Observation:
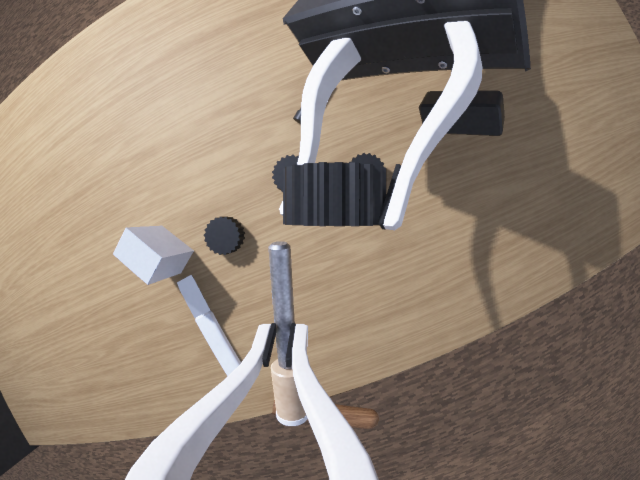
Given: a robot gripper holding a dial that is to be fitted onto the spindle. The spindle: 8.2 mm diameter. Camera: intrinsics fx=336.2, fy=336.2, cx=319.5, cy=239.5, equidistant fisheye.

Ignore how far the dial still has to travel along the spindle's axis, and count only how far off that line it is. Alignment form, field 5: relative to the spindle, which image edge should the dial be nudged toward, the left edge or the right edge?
Left edge
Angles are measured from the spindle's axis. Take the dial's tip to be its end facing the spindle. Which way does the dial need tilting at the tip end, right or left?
Right
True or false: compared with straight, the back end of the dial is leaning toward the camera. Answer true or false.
false
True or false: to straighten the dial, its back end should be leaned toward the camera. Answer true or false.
true
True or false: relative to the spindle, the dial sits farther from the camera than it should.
False
